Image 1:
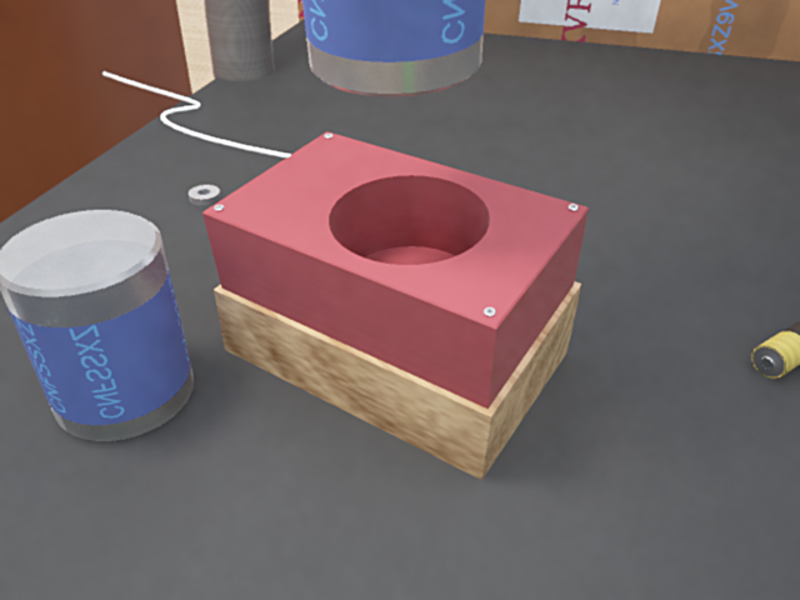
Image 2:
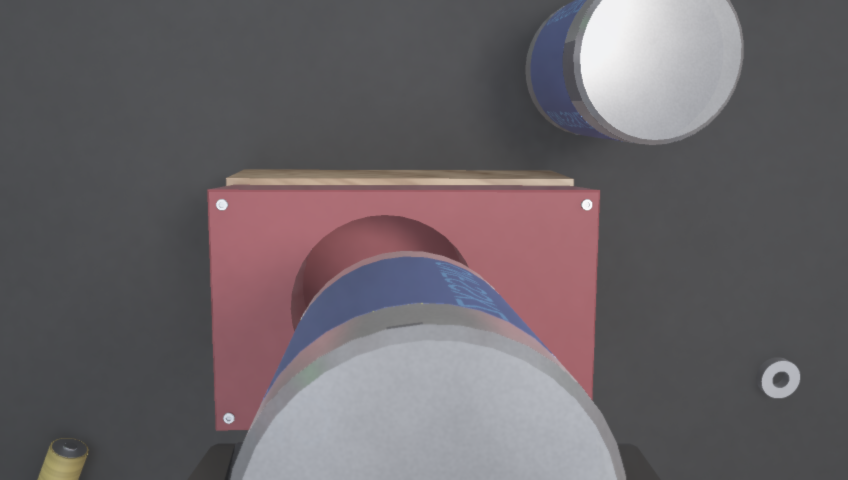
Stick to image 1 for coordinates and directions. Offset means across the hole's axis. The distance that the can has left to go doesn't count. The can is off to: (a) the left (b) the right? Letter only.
a
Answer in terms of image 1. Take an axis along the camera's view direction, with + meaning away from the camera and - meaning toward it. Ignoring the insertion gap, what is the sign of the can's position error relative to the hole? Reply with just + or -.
+
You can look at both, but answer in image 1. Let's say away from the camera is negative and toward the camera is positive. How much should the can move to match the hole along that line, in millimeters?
+3.6 mm
